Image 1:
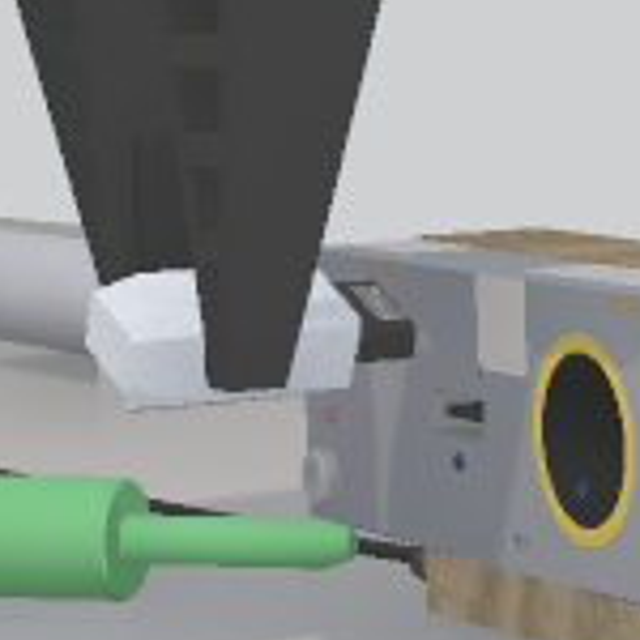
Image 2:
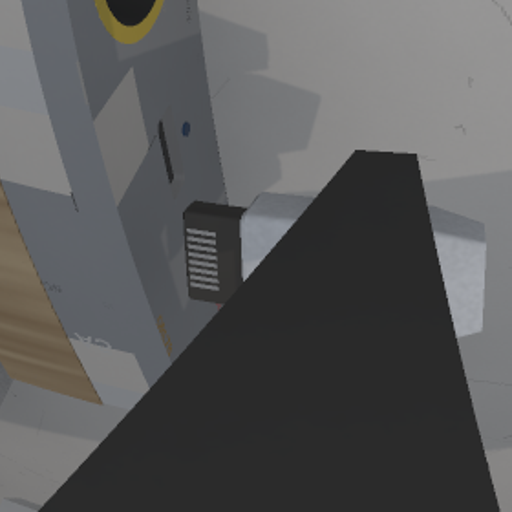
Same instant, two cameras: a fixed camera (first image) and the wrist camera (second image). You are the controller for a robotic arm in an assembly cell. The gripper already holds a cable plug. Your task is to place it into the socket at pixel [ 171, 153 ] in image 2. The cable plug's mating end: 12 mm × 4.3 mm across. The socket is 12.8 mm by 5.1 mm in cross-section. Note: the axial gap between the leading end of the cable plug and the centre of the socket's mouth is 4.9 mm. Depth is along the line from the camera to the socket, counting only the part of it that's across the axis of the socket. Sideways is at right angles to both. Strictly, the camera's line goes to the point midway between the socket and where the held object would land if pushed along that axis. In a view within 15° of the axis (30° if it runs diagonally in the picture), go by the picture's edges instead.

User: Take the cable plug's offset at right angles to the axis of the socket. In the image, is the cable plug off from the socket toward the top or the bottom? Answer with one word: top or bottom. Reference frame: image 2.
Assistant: bottom
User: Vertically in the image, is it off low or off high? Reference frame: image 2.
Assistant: Low
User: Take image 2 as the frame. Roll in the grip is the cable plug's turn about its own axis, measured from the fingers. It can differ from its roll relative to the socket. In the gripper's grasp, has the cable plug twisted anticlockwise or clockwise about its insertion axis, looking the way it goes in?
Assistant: Clockwise
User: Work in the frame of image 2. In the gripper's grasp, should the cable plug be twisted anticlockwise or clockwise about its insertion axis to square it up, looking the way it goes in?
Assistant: Anticlockwise
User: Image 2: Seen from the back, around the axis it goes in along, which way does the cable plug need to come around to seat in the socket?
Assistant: Counterclockwise
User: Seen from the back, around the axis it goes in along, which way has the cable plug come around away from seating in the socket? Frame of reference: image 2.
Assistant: Clockwise
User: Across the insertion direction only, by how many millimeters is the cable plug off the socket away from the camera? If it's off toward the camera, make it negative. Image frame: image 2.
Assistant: -3.3 mm
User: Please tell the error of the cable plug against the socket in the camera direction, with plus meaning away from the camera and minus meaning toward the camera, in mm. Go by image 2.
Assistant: -3.3 mm
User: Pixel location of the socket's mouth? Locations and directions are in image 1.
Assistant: (458,414)
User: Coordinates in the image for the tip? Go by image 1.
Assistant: (393,318)
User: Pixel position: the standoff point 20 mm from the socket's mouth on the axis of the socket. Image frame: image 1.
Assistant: (296,429)
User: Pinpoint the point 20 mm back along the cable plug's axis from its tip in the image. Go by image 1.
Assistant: (230,331)
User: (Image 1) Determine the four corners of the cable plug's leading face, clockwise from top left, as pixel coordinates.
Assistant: (374,277), (418,326), (413,360), (369,311)
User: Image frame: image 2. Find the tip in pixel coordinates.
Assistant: (190,249)
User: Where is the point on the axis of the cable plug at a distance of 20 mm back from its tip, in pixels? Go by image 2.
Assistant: (355,270)
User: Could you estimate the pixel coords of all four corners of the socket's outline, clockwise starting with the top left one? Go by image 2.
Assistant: (170,102), (185,178), (174,202), (156,125)
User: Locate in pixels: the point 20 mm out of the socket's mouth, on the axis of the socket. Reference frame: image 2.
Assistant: (324,172)
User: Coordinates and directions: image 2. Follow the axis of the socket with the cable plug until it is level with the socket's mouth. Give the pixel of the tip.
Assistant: (153,243)
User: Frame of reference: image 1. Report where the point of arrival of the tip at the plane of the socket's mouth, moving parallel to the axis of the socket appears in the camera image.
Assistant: (432,315)
